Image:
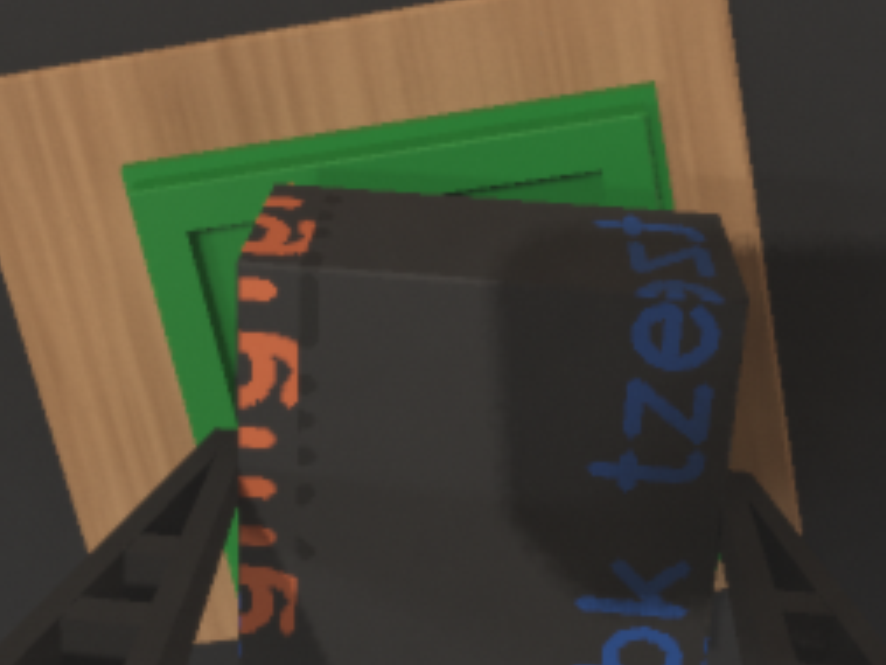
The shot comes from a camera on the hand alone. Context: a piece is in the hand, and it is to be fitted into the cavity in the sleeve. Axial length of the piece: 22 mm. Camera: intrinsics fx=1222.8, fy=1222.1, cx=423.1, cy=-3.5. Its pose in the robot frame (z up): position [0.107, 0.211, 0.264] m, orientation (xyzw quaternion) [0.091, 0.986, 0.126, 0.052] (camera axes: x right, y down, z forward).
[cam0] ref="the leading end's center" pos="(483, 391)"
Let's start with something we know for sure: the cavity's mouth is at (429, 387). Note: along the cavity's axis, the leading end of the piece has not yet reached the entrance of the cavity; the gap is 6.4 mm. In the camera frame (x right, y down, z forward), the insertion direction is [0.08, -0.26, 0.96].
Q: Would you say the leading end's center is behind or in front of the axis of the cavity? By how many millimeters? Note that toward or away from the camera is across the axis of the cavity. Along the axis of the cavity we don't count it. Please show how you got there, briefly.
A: Leading end at (483, 391), cavity at (429, 387)
Gap along the axis ≈ 6.4 mm
Pushed straight in, it lands at (484, 365)
Its miss has a component of 28.1 px toward the viewer
Scale that way ≈ 6.35 px/mm
Offset = 28.1 / 6.35 = 4.4 mm
=> In front, 4.4 mm
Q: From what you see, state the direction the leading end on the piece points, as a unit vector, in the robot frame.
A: [0.00, 0.00, -1.00]
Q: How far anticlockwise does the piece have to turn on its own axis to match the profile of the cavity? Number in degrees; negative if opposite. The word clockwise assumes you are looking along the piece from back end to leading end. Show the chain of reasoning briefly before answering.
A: Across its leading end, its midline runs from (274, 375) to (696, 408)
Matched to the cavity, that would run from (279, 417) to (695, 364)
So it's rolled about 13° clockwise
=> 13
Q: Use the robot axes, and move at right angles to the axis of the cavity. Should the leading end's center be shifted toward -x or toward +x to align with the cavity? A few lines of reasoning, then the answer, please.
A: Move to the right ≈ -7.2 mm, along [-0.96, 0.27, 0.00]
Move away from the viewer ≈ 4.4 mm, along [0.27, 0.96, 0.00]
x: -7.2 × -0.96 + 4.4 × 0.27 = 8.1 mm
=> +x
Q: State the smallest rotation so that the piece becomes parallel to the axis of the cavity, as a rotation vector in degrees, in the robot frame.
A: [0, 0, 0]
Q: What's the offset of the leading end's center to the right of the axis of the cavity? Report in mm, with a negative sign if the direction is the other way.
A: 7.2
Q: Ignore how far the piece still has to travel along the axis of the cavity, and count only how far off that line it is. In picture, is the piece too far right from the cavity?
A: Yes
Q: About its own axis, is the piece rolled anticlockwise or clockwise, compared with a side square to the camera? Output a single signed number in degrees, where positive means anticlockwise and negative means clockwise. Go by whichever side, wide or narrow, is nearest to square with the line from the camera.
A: 0
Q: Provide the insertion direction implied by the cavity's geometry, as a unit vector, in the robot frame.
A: [0.00, 0.00, -1.00]
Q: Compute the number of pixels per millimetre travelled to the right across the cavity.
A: 7.2
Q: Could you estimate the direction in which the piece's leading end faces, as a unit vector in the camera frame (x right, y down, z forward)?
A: [0.08, -0.26, 0.96]
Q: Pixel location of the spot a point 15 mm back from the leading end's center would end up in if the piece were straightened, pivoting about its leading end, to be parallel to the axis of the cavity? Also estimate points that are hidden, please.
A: (478, 462)
